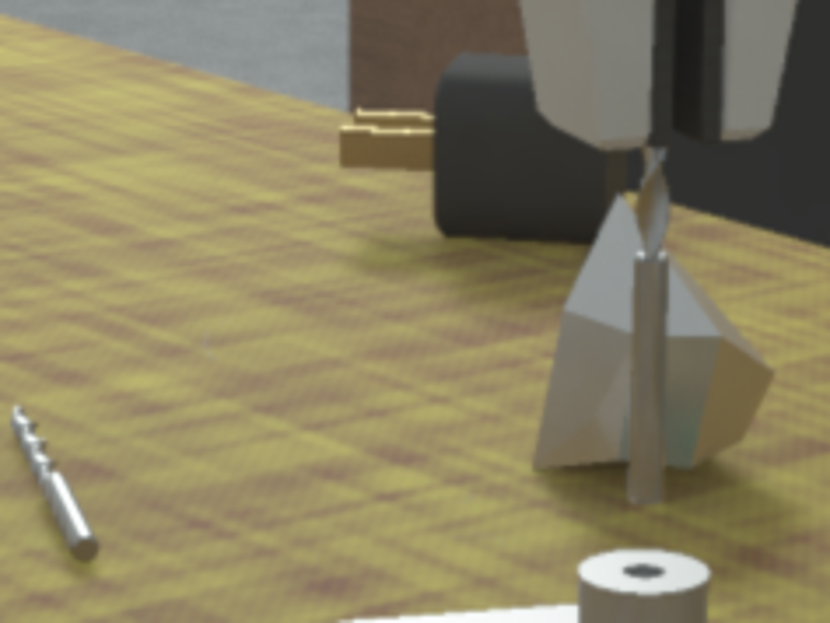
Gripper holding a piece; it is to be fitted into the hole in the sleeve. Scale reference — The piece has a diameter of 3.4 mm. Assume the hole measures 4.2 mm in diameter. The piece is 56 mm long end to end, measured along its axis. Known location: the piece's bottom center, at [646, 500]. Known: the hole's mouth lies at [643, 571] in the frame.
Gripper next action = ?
It's lined up and straight, so guide it straight in.

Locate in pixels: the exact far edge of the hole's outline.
[644, 564]

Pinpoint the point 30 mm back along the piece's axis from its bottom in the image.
[652, 203]

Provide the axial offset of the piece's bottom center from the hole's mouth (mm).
7 mm

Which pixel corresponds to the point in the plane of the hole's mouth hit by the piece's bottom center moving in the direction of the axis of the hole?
[644, 570]

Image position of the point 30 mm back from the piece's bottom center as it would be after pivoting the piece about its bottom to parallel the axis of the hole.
[653, 203]
